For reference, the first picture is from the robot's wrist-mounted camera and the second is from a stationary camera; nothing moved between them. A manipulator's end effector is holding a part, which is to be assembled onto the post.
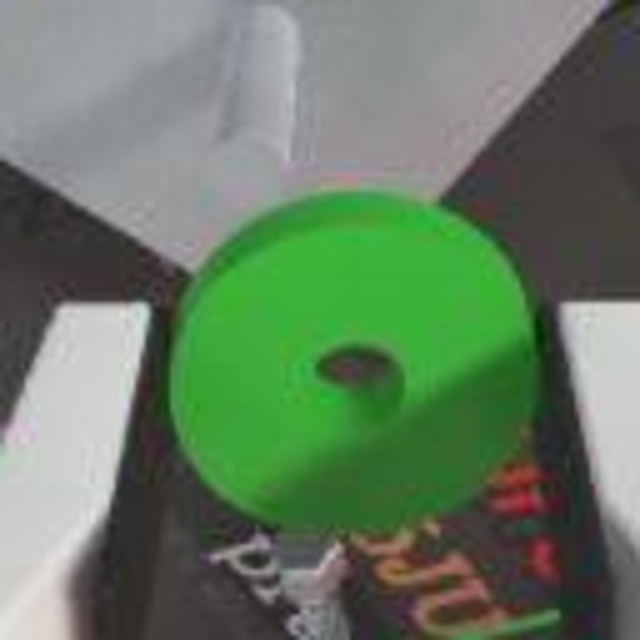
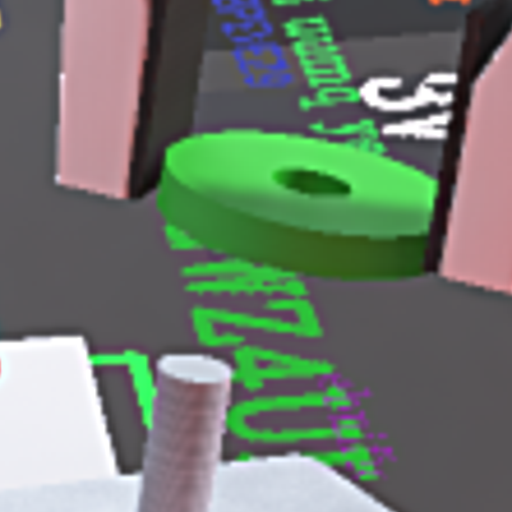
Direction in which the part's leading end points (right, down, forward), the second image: [-0.13, 0.89, 0.44]
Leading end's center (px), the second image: (302,227)
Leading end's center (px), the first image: (352,345)
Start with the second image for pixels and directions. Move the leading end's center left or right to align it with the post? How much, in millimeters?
Left, 10.2 mm
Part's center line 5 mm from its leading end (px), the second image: (310,188)
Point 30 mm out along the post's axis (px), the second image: (230,141)
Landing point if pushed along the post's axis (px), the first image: (352,203)
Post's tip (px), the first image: (248,173)
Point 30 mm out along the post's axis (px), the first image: (225,364)
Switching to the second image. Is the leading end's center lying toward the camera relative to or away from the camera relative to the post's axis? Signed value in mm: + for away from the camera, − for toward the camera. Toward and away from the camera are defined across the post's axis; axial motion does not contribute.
-7.6
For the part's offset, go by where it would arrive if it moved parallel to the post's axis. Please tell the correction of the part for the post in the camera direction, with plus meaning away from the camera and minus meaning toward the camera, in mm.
+7.6 mm
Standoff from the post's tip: 22.9 mm
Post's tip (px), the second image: (195,368)
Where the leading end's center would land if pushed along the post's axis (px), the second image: (273,401)
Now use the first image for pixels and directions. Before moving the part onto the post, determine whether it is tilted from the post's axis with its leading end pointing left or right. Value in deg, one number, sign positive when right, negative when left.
-2
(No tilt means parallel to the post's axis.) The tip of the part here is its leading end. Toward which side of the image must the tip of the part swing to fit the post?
Right
